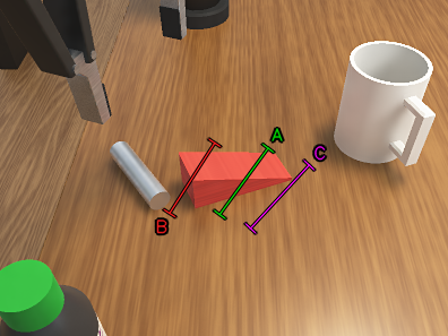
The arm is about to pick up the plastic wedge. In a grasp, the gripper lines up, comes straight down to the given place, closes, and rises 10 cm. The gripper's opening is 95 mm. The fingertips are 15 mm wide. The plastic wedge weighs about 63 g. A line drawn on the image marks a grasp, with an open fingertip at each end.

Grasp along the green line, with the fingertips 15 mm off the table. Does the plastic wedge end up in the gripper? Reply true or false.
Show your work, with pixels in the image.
Open fingertips: (219, 214) and (268, 148)
Way in: clear.
The fingers overlap it by 9 mm from their tips.
They meet a corner or a slope.
That's too steep for friction to hold.
Answer: false
